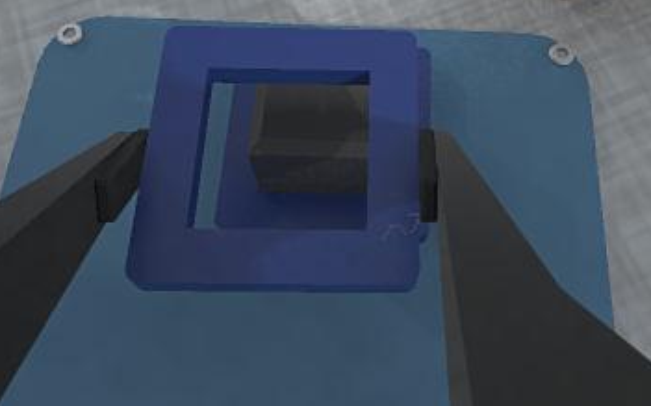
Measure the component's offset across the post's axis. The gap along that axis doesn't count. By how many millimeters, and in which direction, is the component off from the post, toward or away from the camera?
15.6 mm toward the camera
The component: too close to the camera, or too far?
Too close
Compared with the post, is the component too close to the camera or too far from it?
Too close
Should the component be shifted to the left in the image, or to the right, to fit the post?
It should be shifted to the right.
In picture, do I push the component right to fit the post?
Yes
